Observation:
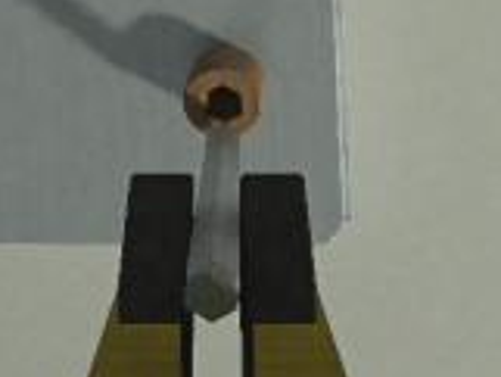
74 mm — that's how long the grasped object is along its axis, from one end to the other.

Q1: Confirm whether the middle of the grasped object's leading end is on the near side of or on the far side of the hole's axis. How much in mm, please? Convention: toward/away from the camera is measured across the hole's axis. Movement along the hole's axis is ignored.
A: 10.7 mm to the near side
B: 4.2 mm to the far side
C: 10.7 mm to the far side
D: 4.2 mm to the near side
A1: B
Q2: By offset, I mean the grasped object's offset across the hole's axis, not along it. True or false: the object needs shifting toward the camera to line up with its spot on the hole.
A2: True
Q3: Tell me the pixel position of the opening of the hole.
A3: (221, 104)
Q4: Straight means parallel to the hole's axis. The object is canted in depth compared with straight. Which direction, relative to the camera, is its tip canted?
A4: Away from the camera
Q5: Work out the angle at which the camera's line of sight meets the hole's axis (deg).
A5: 27
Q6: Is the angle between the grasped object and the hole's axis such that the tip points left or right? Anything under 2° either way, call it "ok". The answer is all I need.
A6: ok
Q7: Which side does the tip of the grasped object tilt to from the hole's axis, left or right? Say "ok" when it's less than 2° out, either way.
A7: ok
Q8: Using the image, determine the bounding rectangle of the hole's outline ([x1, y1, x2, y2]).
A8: [203, 85, 240, 122]
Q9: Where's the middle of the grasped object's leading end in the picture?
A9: (223, 141)
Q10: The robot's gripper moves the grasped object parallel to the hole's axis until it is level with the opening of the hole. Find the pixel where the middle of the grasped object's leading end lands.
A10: (225, 132)
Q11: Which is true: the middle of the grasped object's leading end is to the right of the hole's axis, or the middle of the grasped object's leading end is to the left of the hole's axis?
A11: right
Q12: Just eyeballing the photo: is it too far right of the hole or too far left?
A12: It's too far right.
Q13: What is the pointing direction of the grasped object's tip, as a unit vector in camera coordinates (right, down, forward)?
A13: [0.02, 0.04, 1.00]
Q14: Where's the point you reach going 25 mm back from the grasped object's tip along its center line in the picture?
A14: (220, 176)
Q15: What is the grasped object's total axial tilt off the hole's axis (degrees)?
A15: 19
